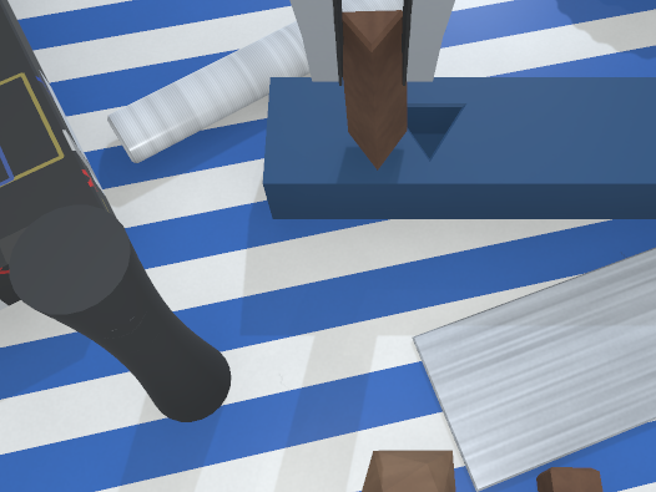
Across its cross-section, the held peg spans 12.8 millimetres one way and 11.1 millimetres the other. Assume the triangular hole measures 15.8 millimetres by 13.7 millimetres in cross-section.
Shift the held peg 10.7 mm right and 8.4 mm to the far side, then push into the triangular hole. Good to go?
Not yet. Swing the held peg's tail end 3.0° right and 10.0° to the near side, pivoting on its leading end. Then make that move, and guide it straight in.

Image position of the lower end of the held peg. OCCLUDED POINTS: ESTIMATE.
(377, 146)

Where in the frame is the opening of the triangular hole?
(428, 122)

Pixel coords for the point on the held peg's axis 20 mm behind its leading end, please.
(374, 76)

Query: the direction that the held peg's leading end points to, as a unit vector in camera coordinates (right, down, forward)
[0.04, 0.57, 0.82]

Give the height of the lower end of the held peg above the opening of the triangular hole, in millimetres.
1.9

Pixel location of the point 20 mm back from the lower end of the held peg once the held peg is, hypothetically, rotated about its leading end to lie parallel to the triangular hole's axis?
(378, 90)

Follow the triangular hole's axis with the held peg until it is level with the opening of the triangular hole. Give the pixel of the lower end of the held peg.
(377, 151)
